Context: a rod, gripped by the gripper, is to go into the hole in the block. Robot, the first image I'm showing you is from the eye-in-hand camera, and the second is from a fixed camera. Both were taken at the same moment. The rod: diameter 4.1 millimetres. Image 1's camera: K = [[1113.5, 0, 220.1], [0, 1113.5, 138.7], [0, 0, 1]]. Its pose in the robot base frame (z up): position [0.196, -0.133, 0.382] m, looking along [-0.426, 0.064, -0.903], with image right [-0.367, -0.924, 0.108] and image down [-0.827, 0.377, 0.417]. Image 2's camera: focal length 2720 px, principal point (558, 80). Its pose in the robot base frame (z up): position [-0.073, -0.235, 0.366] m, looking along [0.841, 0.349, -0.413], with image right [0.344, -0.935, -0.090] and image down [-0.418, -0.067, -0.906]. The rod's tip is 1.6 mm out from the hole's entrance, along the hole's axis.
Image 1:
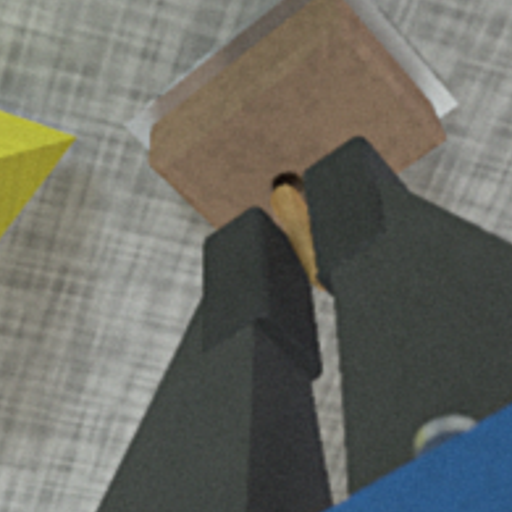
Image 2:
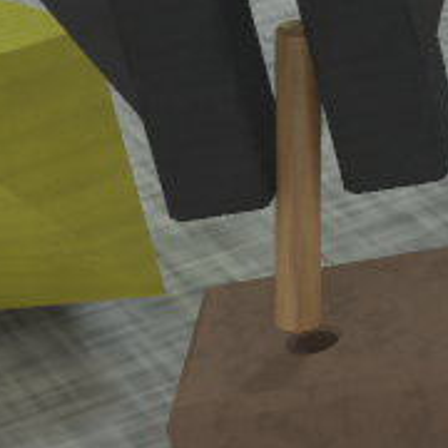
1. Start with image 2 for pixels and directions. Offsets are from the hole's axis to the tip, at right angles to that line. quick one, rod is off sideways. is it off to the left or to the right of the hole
to the left
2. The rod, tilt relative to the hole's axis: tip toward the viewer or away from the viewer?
toward
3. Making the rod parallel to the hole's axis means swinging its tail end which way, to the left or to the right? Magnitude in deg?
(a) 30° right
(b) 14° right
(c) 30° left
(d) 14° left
d
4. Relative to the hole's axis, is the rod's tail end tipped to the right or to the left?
right
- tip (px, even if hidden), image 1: (284, 198)
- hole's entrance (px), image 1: (288, 187)
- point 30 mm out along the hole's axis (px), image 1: (307, 319)
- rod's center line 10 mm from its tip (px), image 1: (297, 222)
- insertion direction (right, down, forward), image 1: [-0.02, -0.48, 0.88]
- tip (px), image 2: (298, 327)
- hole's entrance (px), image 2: (313, 339)
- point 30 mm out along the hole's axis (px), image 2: (233, 45)
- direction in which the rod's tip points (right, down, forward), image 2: [-0.03, 0.95, 0.31]
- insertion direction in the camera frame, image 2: [0.20, 0.89, 0.40]
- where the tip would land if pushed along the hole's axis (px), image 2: (302, 342)
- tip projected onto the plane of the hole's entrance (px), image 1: (283, 192)
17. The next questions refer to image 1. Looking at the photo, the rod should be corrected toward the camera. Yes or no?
Yes
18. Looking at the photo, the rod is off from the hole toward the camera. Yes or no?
No
